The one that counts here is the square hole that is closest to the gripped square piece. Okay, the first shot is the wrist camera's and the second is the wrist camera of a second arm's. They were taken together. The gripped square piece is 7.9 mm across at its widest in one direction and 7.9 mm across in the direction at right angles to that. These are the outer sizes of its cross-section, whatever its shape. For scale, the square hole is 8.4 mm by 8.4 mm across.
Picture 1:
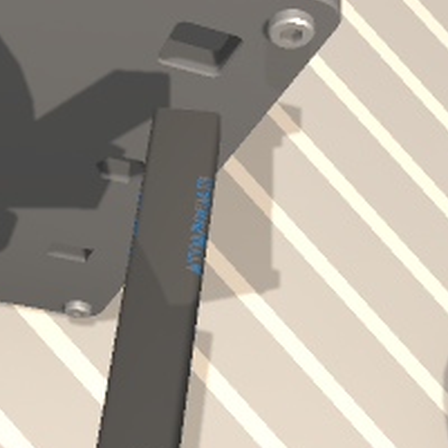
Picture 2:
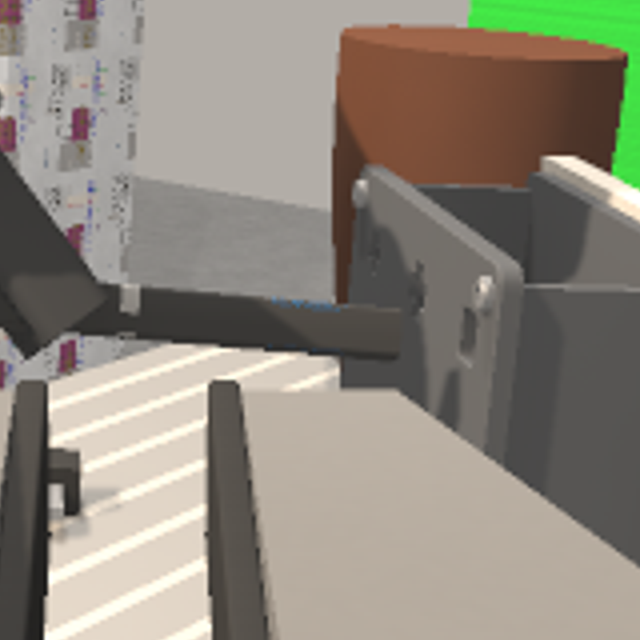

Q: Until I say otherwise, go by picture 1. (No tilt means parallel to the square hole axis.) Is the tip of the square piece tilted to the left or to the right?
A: The tip is tilted to the right.
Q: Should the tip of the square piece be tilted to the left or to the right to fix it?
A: The tip should be tilted to the left.
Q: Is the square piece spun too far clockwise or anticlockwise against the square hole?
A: anticlockwise
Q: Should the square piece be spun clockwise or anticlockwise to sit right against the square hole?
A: clockwise
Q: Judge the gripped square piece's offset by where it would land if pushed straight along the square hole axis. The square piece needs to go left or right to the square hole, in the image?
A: Right
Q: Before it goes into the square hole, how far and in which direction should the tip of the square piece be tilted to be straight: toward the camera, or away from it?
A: 3.8° toward the camera
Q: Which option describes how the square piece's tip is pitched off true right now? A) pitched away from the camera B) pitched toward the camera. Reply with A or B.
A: A
